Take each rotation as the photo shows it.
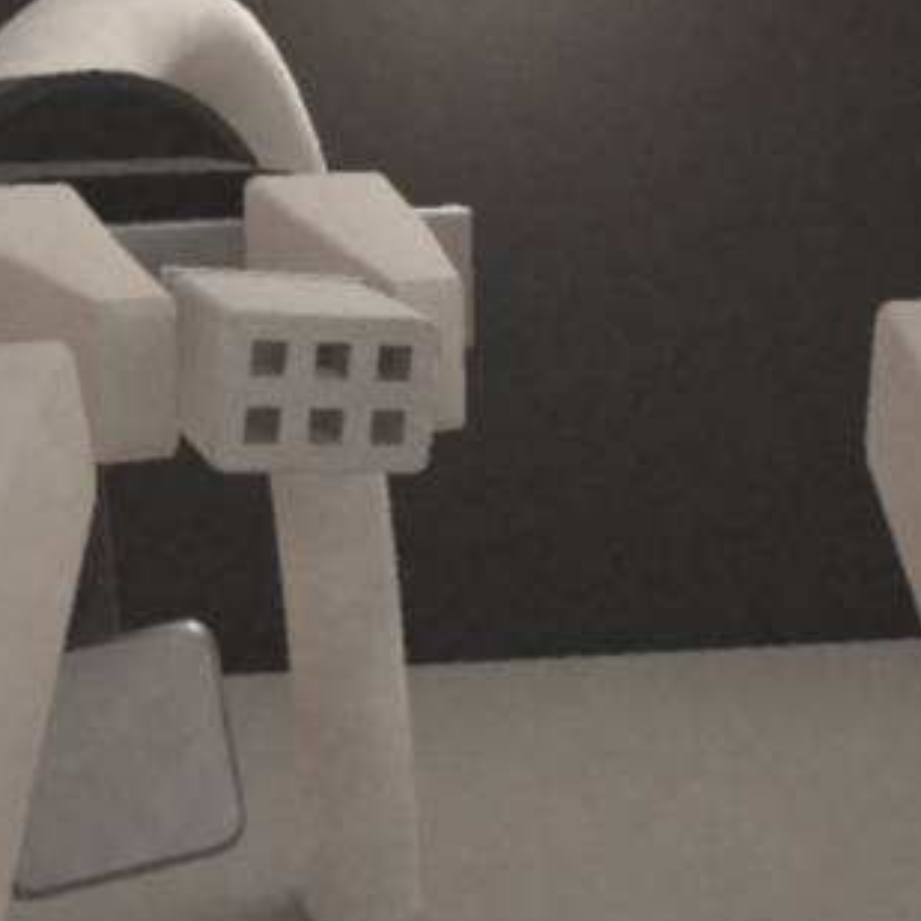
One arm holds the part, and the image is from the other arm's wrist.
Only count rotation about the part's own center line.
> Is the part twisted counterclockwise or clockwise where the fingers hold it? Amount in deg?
clockwise, 6°
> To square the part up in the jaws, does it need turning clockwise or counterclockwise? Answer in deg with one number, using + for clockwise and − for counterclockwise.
-6
